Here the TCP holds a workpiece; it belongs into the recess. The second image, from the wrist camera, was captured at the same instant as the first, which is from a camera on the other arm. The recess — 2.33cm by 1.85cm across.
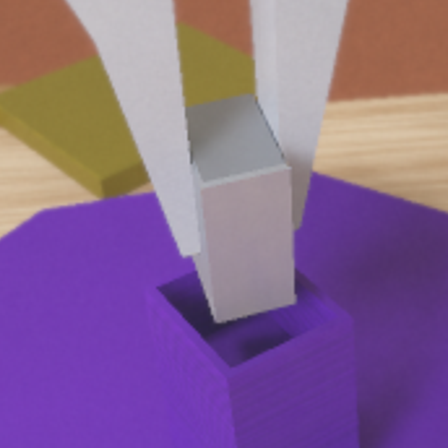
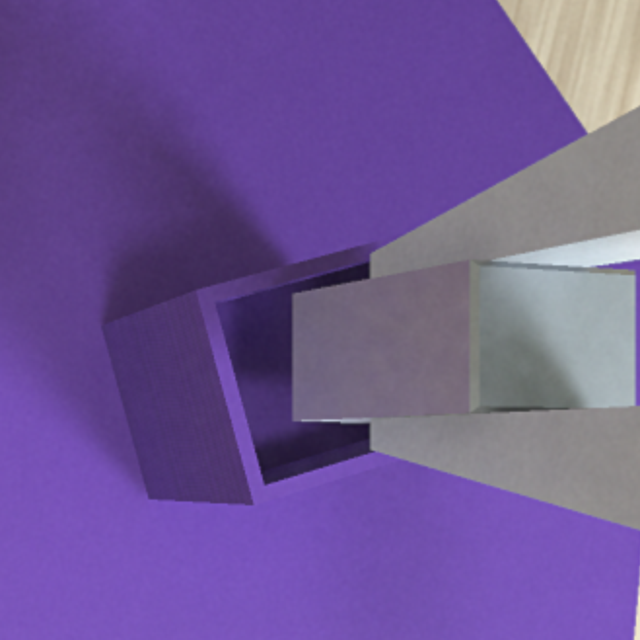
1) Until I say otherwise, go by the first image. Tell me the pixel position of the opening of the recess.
[244, 301]
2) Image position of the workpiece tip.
[240, 275]
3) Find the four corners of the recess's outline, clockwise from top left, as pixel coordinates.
[155, 287], [256, 244], [338, 316], [230, 368]
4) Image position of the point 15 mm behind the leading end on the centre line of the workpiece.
[234, 202]
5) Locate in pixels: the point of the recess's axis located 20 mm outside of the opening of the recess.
[231, 191]
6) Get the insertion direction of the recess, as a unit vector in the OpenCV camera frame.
[0.06, 0.81, 0.59]
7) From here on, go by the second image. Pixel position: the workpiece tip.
[364, 360]
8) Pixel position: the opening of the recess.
[346, 363]
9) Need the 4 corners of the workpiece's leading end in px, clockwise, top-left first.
[294, 300], [431, 306], [431, 417], [294, 416]
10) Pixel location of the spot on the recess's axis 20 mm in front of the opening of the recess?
[441, 346]
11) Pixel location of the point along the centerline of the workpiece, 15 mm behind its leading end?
[463, 349]
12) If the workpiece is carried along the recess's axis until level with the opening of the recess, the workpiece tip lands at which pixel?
[344, 363]
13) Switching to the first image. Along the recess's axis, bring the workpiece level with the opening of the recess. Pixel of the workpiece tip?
[243, 301]
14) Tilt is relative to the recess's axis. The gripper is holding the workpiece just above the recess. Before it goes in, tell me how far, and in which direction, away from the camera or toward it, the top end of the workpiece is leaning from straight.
9 degrees, toward the camera
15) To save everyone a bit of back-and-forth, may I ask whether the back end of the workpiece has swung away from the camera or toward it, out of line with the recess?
Toward
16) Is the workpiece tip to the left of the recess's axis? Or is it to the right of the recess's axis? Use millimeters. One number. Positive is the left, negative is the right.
0.1
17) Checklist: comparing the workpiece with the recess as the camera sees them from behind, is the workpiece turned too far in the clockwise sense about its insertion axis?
Yes
